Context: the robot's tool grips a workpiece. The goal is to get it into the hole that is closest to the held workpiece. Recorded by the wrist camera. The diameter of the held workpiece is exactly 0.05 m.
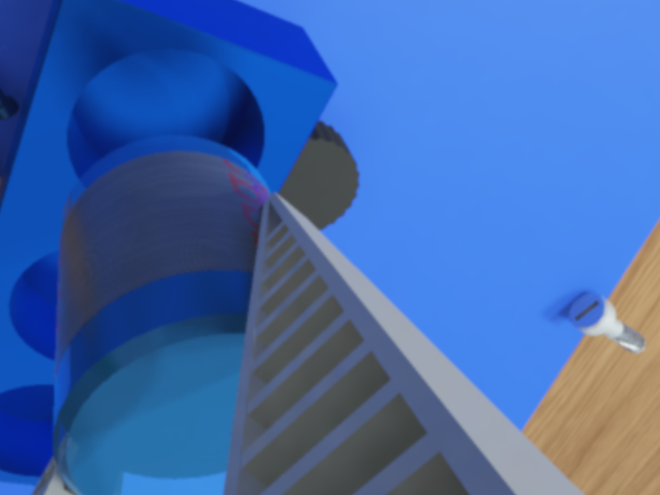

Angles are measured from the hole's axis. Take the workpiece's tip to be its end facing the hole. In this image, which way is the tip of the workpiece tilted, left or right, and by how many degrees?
Left, 2 degrees
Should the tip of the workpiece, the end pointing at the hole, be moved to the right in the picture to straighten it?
Yes
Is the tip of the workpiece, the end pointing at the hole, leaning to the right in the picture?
No
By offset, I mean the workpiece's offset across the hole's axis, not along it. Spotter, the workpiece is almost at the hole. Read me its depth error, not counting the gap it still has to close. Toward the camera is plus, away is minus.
+1.3 mm
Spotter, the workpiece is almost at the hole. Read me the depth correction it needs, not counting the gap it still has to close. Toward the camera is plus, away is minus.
-1.3 mm
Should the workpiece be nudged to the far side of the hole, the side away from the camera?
Yes
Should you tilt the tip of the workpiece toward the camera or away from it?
toward
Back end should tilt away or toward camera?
away
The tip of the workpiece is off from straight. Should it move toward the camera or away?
toward
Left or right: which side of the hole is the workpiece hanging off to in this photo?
left
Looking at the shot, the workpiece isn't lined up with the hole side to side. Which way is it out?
Left
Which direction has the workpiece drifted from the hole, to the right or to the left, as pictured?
It has drifted to the left.
